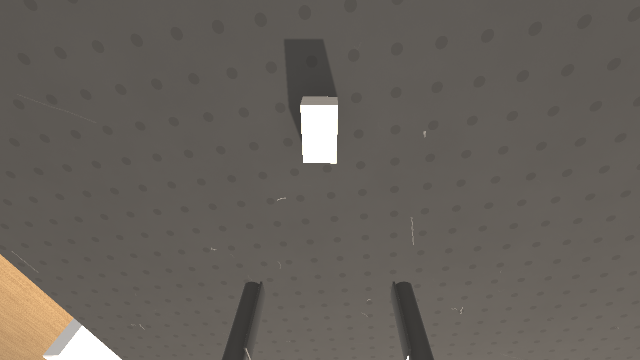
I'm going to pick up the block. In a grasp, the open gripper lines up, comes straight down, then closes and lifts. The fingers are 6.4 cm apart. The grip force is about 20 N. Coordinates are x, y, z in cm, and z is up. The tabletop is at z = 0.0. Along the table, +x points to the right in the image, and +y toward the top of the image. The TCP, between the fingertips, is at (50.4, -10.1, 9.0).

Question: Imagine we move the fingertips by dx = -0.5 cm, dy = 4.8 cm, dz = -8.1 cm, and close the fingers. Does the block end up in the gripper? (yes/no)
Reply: yes

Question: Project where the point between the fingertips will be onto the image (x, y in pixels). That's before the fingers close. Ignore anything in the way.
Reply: (321, 134)

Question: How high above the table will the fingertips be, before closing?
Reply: 0.9 cm

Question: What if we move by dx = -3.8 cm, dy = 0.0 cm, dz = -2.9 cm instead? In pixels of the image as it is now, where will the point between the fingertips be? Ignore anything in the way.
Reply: (263, 243)

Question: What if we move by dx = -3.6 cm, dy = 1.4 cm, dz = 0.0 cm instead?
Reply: (252, 268)

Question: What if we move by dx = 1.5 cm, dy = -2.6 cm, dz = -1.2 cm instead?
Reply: (351, 298)

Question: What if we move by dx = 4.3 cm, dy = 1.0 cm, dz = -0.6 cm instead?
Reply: (413, 266)

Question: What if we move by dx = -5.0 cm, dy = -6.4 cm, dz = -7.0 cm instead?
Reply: (269, 260)

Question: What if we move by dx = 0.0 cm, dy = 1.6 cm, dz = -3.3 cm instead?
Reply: (327, 219)

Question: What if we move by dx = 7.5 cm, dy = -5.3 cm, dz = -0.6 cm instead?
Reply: (445, 335)

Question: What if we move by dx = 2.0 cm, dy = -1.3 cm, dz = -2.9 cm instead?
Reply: (358, 261)
